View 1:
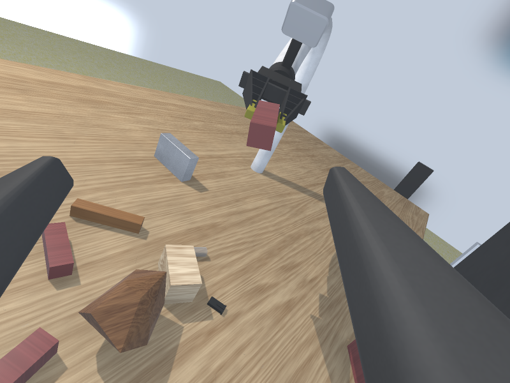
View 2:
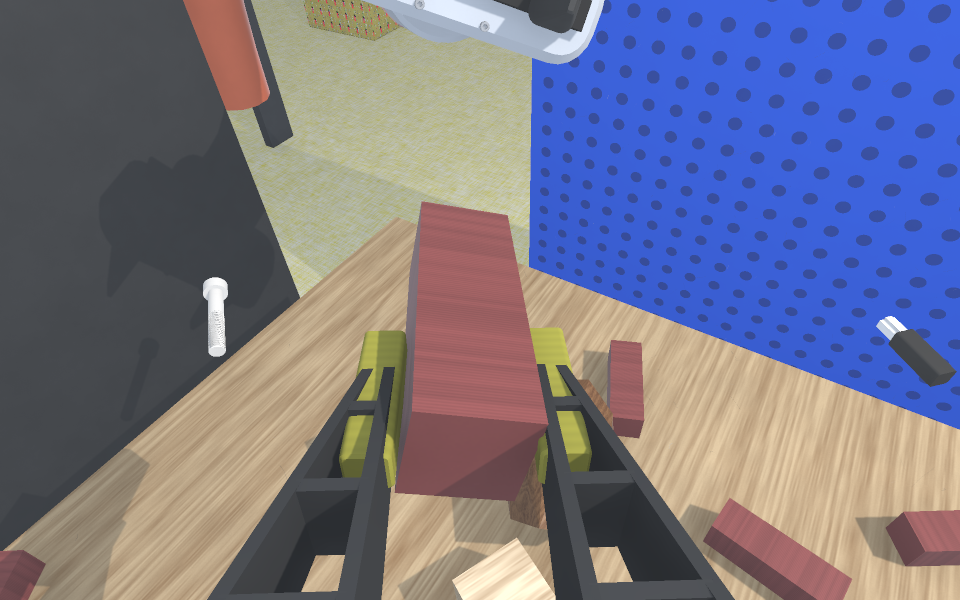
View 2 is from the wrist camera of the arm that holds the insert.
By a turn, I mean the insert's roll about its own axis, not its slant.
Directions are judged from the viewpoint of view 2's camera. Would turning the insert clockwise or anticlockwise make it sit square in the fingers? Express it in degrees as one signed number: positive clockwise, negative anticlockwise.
-12
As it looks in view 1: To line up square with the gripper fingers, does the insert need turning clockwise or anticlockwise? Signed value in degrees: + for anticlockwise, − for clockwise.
-12
